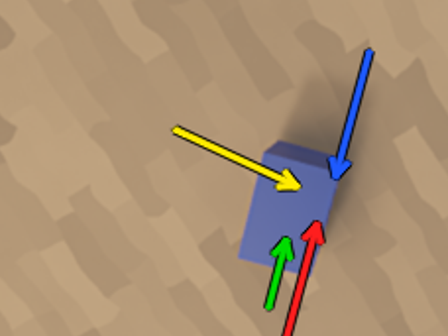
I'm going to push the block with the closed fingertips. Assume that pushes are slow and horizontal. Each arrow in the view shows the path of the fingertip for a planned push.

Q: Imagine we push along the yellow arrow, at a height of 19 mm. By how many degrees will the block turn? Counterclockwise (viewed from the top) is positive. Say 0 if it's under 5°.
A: -47
